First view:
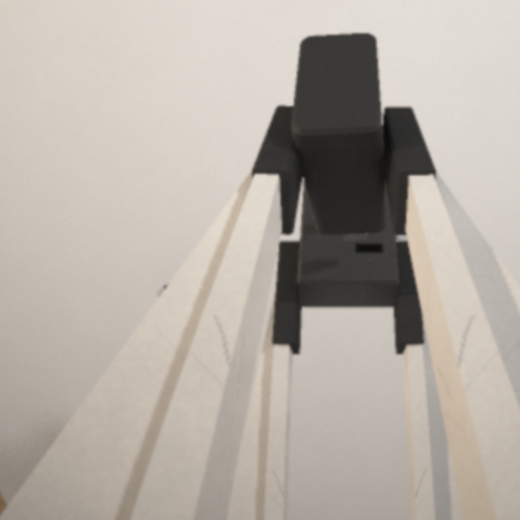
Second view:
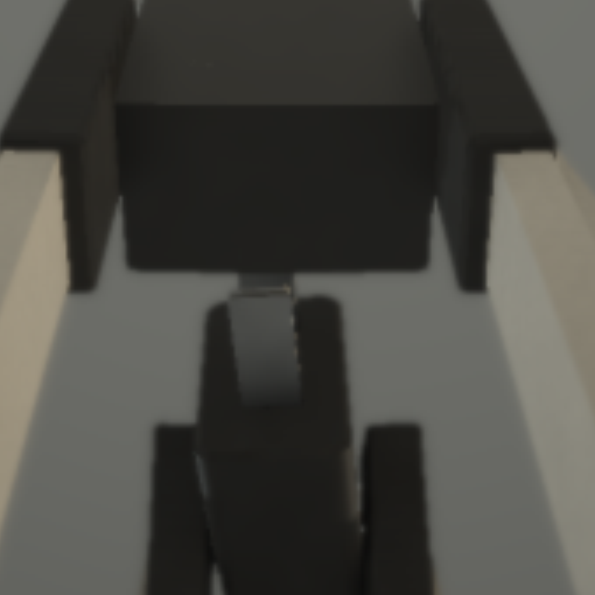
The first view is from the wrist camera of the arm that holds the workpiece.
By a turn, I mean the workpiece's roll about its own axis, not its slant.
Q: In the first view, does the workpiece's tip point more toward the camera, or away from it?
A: Away
